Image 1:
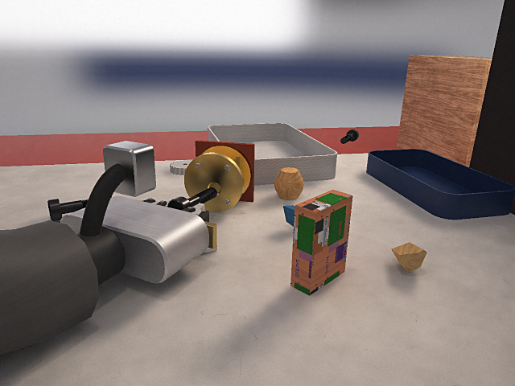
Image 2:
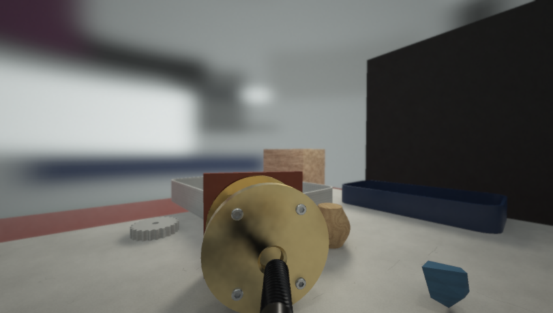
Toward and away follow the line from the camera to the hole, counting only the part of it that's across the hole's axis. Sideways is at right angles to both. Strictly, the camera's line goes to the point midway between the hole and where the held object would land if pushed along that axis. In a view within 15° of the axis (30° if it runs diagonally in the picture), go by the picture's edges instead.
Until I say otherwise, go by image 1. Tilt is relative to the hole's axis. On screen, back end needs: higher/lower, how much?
Lower, 2°

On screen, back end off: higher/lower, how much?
Higher, 2°

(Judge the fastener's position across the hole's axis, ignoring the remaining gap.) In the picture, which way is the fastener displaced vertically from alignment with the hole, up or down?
Down

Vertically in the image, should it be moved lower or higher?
Higher

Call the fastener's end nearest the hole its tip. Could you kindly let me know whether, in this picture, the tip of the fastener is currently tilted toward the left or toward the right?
The tip is tilted toward the right.

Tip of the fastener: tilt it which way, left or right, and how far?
15° to the left

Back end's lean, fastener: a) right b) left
b
